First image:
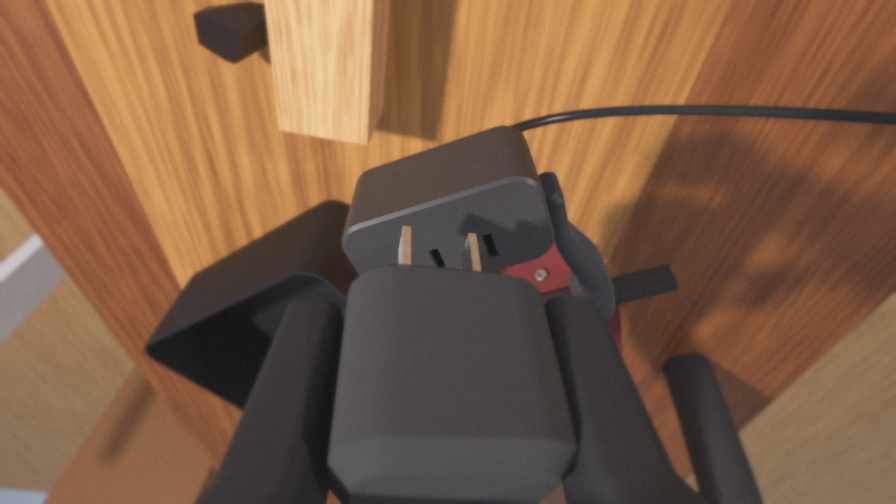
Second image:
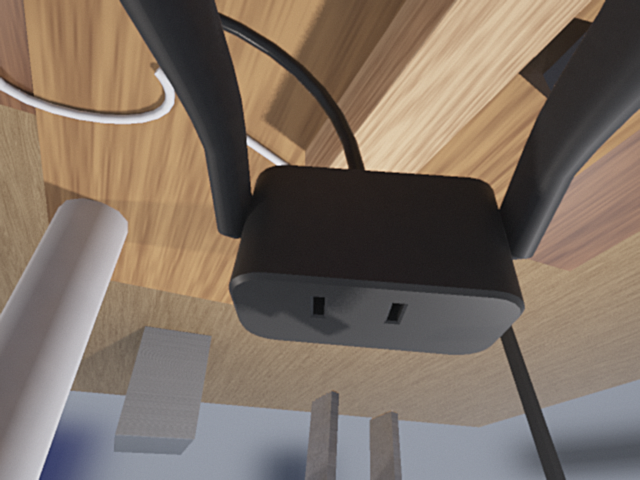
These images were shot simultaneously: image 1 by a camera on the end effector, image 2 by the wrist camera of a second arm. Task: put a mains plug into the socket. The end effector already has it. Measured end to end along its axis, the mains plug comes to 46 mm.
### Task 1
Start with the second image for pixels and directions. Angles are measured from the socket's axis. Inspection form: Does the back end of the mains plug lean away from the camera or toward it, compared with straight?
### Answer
The back end leans 6.7° toward the camera.
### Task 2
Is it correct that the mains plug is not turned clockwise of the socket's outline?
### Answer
No
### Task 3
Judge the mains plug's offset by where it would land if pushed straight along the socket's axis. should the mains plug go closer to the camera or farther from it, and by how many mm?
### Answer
closer to the camera, 14.7 mm
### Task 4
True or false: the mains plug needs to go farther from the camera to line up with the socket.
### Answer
False
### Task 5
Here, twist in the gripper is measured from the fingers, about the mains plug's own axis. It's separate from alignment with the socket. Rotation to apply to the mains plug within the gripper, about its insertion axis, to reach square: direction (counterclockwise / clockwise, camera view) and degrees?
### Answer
counterclockwise, 11.9°
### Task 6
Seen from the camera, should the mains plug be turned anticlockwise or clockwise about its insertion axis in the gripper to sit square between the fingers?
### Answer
Anticlockwise
